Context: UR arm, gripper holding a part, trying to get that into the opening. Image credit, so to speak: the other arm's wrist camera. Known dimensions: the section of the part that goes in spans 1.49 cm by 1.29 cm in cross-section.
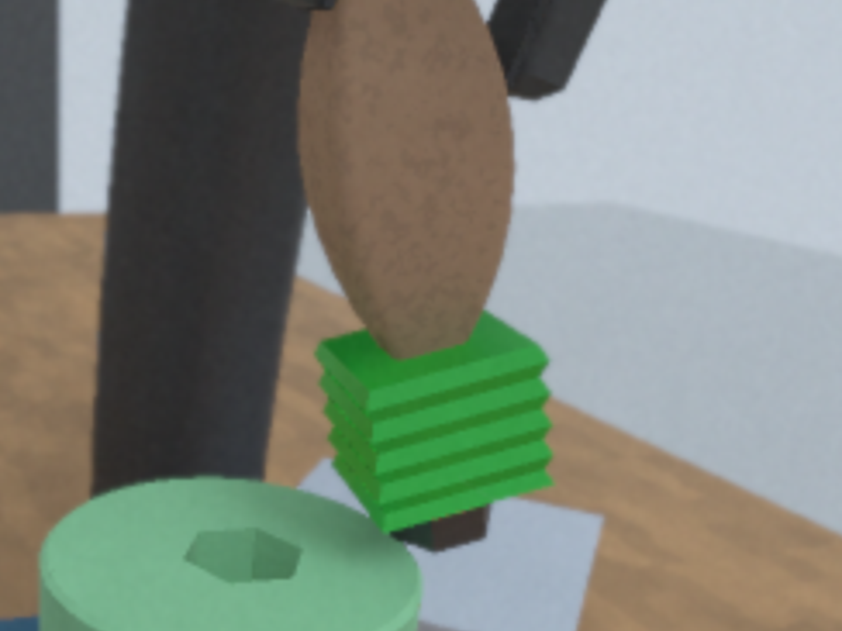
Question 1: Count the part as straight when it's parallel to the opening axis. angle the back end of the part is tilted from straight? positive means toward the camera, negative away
+6.7°
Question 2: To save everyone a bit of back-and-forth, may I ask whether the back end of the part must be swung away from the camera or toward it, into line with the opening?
Away
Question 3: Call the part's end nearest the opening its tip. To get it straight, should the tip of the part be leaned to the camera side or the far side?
Lean it 6.7° to the camera side.
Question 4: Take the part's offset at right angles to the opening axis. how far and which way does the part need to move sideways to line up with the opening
26.1 mm left
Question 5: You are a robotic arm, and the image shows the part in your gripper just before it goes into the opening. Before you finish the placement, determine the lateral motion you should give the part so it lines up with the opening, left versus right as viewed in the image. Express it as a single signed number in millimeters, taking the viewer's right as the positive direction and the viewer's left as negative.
-26.1 mm
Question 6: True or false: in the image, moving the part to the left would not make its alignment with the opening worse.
True
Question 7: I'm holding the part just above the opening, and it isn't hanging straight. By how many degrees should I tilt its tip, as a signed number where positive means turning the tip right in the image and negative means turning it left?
-13.7°
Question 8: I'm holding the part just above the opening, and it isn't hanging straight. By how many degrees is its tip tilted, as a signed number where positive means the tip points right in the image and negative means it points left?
13.7°
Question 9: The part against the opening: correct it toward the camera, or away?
toward the camera
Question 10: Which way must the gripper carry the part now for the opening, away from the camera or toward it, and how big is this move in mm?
Toward the camera, 11.8 mm.
